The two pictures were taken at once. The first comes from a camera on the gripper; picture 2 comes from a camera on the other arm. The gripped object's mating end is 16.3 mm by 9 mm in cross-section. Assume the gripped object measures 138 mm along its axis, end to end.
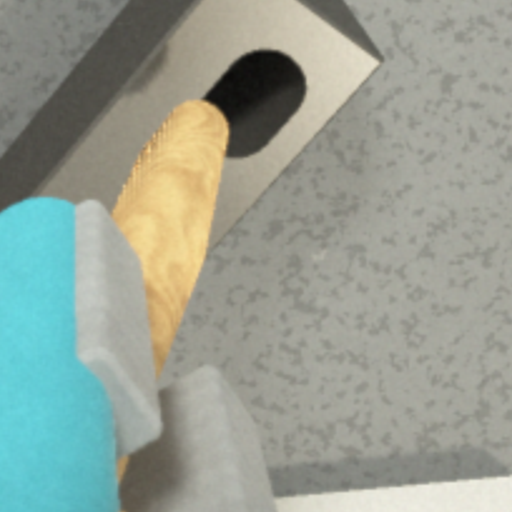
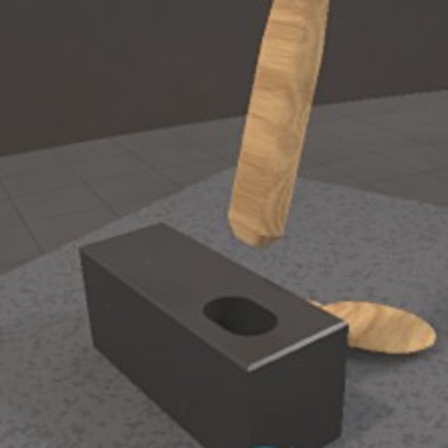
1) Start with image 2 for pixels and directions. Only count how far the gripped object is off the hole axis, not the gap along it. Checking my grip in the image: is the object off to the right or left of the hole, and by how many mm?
Right, 3.4 mm

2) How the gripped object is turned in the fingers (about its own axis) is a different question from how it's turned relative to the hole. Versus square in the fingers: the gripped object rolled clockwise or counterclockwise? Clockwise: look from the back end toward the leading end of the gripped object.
Counterclockwise

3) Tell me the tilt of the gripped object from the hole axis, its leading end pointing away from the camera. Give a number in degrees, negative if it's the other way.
-7

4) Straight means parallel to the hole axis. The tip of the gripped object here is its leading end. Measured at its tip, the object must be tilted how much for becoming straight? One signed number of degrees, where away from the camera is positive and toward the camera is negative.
+7°

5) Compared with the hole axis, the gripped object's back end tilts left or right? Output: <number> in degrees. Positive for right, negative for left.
12

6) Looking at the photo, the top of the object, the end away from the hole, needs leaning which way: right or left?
left

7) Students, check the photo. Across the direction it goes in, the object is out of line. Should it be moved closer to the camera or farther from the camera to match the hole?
Closer

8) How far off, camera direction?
11.3 mm too far from the camera.

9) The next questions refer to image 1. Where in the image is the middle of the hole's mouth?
(249, 104)

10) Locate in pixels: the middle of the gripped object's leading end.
(184, 142)

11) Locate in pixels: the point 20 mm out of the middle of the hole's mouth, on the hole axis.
(269, 162)

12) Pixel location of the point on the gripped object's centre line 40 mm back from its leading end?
(152, 238)

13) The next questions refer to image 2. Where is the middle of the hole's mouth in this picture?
(239, 315)

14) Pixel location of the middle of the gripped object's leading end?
(251, 240)

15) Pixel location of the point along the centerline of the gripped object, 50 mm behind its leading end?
(293, 39)

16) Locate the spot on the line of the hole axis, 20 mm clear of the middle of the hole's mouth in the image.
(237, 239)

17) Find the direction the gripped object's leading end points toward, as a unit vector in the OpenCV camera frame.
[-0.19, 0.94, 0.29]

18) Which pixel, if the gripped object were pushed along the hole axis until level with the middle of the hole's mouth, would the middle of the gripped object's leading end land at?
(252, 292)

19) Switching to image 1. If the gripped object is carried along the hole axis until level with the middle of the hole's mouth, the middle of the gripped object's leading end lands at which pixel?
(177, 102)
